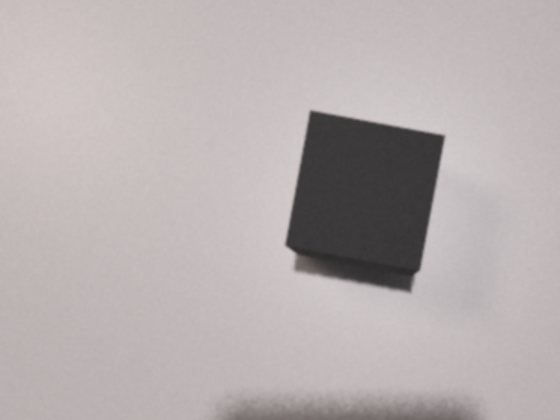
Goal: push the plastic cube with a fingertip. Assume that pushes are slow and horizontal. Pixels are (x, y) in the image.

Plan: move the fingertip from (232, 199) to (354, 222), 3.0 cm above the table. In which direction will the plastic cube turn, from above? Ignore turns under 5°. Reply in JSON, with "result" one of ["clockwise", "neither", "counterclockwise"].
{"result": "counterclockwise"}
